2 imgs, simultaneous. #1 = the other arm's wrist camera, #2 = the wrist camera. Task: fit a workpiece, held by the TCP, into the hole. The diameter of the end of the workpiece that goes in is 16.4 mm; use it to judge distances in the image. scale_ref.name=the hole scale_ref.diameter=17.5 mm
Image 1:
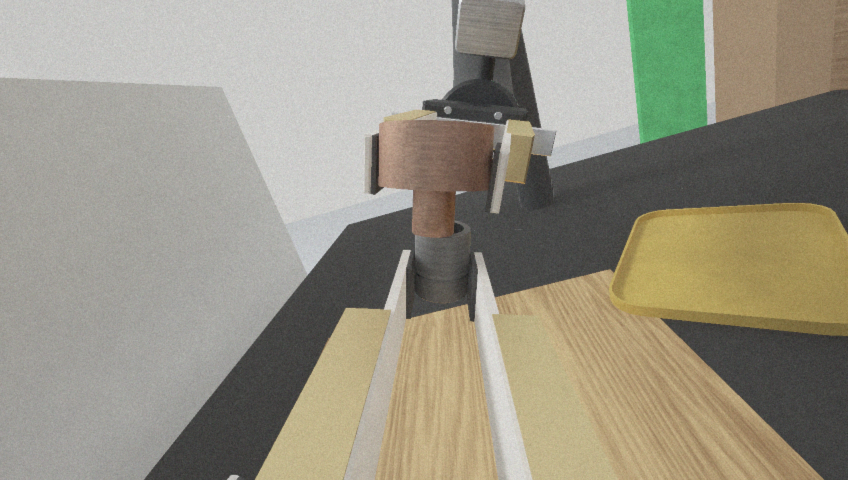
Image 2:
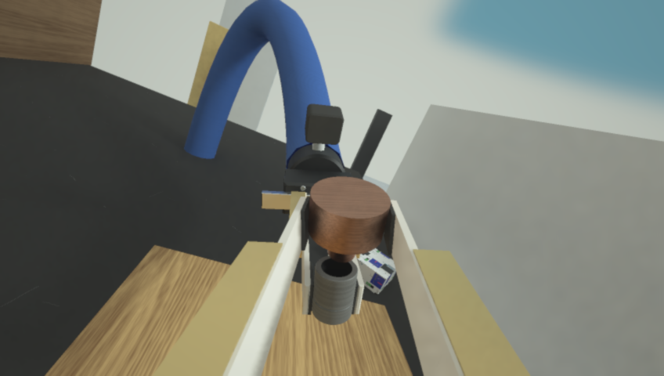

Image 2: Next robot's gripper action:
Swing the workpiece's rear end 8° to the far side, pivoting on its leading end. Shift the workpiece 1.6 mm left and 12.2 mm to the near side. Then guide it straight in.
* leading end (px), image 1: [432, 233]
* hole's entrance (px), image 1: [443, 227]
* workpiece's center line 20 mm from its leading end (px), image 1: [434, 181]
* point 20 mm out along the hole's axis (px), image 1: [444, 180]
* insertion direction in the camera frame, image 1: [-0.02, 0.94, 0.35]
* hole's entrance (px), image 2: [336, 267]
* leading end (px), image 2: [341, 253]
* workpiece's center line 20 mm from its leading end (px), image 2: [345, 226]
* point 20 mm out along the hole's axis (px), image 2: [340, 235]
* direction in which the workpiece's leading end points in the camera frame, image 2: [-0.11, 0.87, 0.48]
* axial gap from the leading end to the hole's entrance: 1.3 mm
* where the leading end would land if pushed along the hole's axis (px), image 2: [341, 255]
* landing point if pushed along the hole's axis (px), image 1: [432, 236]

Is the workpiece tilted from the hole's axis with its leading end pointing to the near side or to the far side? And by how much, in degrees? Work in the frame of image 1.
9° to the near side

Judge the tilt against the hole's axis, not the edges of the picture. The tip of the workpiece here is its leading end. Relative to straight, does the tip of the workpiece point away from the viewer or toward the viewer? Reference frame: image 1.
toward
